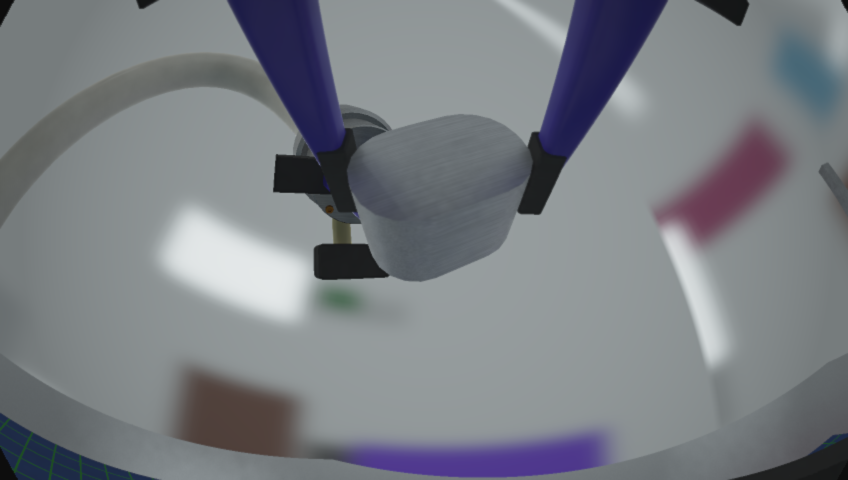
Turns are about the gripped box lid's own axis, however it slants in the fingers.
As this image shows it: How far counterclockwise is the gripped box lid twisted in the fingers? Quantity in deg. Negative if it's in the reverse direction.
25
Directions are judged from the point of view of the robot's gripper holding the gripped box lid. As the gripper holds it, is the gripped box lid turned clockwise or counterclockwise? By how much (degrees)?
counterclockwise, 25°
